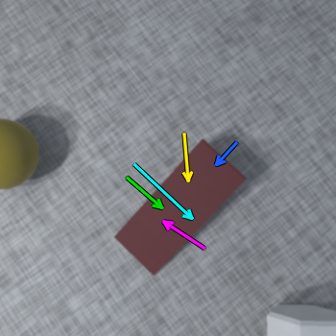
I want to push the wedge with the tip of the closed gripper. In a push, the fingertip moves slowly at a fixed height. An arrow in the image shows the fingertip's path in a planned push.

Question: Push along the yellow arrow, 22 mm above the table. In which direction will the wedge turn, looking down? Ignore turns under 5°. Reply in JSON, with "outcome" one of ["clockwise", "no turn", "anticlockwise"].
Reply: {"outcome": "clockwise"}
